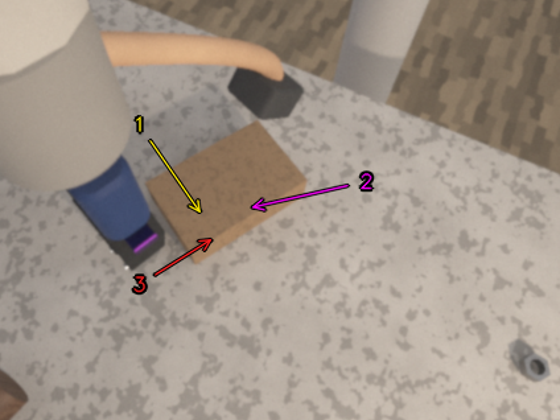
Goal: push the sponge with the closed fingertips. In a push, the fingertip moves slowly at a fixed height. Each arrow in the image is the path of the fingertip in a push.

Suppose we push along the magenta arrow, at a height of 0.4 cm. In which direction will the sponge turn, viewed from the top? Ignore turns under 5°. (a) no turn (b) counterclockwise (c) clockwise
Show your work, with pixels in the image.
The push goes from (347, 185) to (253, 207).
In the image, it goes mostly left.
The center of mass is at (227, 189). Projected to the push's height, it's at (228, 195).
The push's line passes below the center of mass.
Pushing left, below the center of mass, turns it clockwise.
Answer: c
